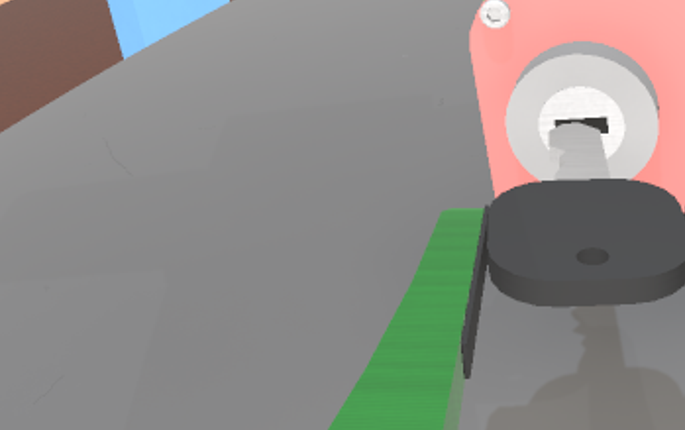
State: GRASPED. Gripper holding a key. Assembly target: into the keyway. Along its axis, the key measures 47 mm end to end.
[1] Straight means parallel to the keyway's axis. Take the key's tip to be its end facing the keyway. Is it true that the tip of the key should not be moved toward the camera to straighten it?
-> No
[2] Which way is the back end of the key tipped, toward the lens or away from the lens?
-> Toward the lens
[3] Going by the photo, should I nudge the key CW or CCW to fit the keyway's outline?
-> Nudge it 6° CCW.
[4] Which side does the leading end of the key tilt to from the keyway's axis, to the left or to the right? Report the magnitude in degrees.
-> left, 8°
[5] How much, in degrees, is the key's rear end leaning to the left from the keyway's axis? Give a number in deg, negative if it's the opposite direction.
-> -8
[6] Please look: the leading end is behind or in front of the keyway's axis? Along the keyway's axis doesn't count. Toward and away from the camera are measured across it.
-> in front
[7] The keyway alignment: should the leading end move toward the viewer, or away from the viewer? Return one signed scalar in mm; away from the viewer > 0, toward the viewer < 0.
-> +1.2
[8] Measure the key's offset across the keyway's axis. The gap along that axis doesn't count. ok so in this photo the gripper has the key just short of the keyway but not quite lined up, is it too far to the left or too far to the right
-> too far to the left
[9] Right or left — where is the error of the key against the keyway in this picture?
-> Left
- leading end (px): (571, 130)
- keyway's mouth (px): (581, 126)
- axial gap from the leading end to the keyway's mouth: 4.8 mm
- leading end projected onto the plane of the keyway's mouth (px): (574, 118)
